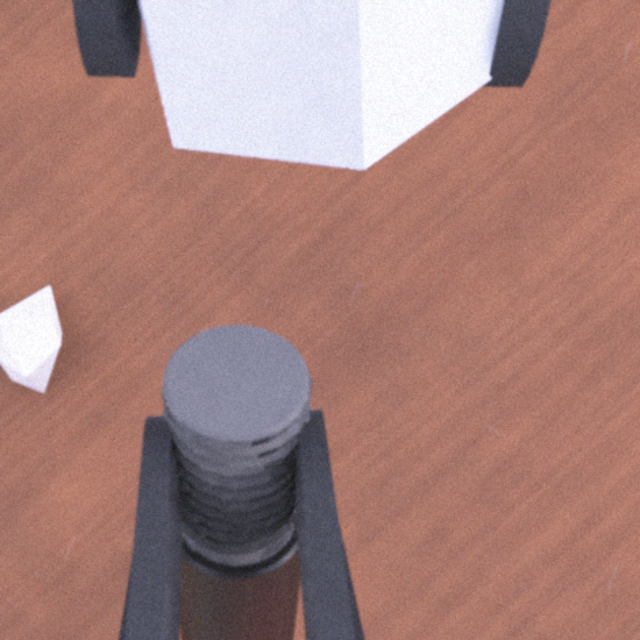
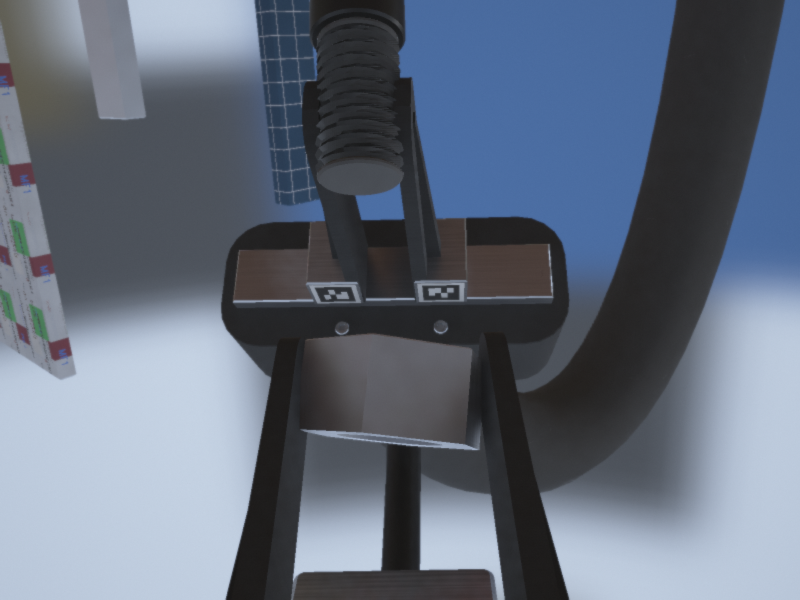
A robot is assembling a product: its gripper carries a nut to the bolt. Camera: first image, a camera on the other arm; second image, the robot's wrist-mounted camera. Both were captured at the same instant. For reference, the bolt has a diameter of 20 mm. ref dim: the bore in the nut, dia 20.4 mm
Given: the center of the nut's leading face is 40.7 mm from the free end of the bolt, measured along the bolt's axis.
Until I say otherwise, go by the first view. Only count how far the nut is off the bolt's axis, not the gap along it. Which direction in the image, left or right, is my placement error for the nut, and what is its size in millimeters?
Right, 7.6 mm
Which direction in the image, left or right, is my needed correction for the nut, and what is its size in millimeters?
Left, 7.6 mm
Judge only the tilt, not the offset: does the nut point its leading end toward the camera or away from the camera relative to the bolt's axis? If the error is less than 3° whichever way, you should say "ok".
ok
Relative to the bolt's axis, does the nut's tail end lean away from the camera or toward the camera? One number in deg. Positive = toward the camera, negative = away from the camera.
0
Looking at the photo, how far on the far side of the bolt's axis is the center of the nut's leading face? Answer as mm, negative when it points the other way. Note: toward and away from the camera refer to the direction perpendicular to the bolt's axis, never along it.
+9.5
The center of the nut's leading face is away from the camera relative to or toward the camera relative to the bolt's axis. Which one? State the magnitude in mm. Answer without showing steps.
Away, 9.5 mm
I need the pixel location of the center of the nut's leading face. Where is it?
(314, 59)
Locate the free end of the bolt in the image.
(236, 377)
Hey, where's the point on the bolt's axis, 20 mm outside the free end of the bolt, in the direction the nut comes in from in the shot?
(236, 268)
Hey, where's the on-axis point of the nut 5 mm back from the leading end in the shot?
(311, 13)
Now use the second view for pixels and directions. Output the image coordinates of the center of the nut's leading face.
(398, 352)
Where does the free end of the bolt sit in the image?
(359, 180)
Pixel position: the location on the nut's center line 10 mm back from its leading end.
(393, 403)
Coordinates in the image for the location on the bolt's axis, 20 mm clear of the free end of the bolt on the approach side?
(361, 266)
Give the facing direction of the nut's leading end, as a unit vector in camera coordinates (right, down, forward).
[0.10, -0.97, 0.24]
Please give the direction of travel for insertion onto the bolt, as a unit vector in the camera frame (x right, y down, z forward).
[-0.03, -0.97, 0.23]
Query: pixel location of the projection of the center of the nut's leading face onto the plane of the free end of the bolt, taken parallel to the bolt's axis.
(393, 161)
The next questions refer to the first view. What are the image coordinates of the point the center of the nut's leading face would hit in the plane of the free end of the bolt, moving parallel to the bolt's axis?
(295, 324)
